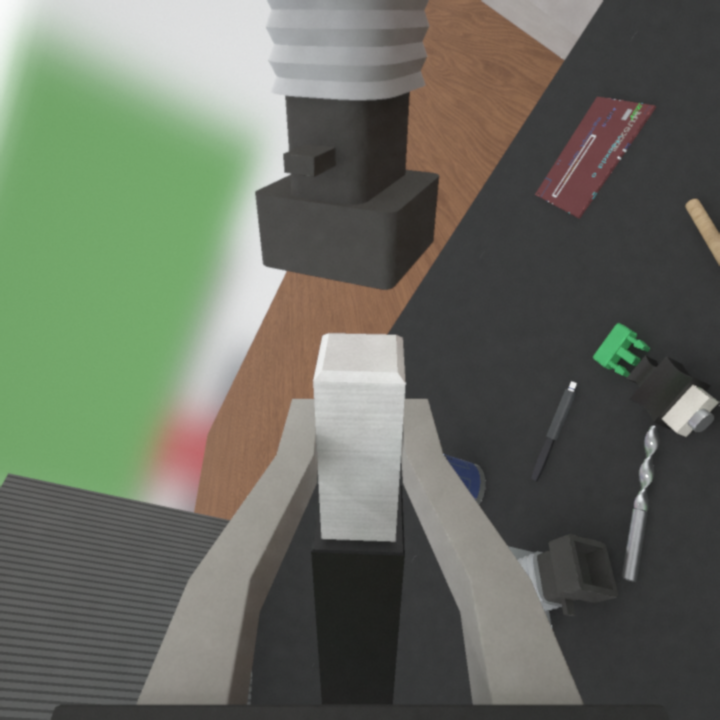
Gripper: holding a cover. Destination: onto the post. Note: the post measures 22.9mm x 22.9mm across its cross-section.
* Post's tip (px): [361, 351]
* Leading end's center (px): [352, 252]
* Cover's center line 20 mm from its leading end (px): [351, 167]
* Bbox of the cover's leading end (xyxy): [258, 222, 435, 292]
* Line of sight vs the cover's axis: 68°
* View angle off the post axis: 59°
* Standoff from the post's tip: 26.4 mm
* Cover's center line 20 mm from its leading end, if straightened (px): [352, 166]
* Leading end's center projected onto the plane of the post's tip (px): [352, 345]
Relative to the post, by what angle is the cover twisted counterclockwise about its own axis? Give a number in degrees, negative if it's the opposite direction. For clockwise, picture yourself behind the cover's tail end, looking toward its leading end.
-21
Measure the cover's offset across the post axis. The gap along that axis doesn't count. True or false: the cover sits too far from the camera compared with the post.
True
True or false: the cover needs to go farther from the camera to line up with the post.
False
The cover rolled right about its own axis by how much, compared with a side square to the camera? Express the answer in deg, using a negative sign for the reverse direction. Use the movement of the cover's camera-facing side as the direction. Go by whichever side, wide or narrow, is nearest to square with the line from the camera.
-24
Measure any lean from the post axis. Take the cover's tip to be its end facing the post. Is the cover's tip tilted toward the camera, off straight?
No.
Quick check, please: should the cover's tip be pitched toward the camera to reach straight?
Yes
